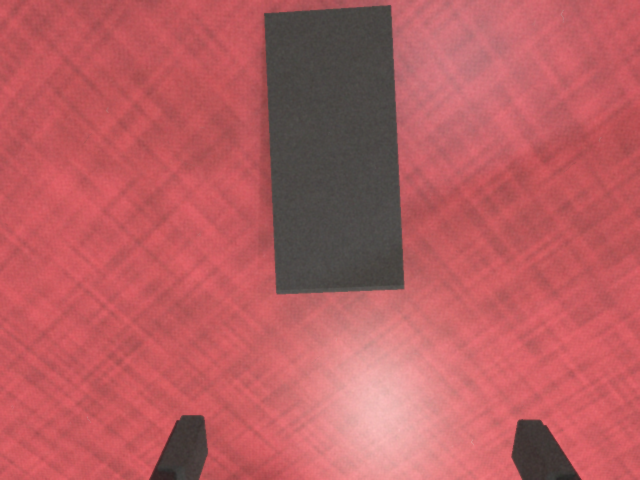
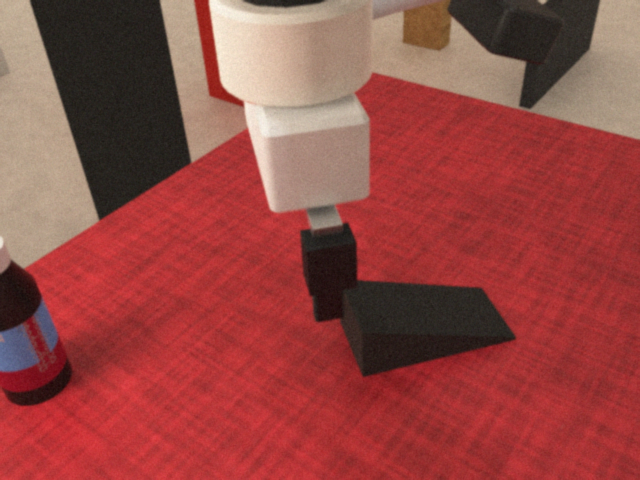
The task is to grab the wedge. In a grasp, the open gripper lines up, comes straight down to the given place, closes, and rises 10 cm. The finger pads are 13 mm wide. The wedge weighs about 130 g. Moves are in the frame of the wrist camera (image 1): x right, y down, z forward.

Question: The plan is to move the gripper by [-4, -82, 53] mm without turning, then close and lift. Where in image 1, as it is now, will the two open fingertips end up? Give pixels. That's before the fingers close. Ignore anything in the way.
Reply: [229, 199] and [452, 199]

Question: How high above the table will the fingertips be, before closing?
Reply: 19 mm

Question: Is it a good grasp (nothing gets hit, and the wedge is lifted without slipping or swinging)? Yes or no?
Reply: Yes
